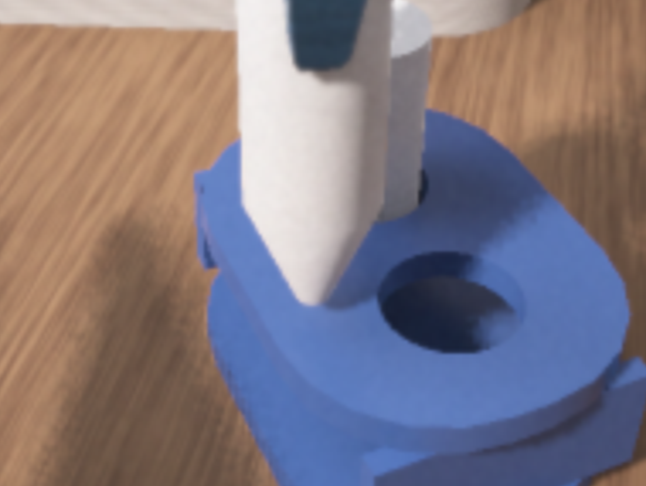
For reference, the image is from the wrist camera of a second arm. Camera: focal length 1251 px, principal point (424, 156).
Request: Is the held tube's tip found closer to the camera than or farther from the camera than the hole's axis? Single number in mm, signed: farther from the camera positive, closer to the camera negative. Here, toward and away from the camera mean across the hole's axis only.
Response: -4.1
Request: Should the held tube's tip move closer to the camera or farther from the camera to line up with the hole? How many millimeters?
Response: farther, 4.1 mm
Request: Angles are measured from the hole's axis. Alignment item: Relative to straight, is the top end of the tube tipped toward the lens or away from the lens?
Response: The top end is tipped 4° away from the lens.
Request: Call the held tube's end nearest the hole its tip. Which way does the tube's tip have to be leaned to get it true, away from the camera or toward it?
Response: Away
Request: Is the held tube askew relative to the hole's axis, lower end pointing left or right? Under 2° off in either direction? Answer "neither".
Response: neither
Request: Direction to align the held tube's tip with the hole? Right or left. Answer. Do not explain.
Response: right
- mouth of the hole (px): (451, 300)
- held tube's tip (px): (313, 294)
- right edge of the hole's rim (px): (525, 305)
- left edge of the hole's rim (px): (377, 295)
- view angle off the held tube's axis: 51°
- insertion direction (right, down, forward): [-0.07, 0.80, 0.59]
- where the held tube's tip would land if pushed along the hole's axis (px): (312, 316)
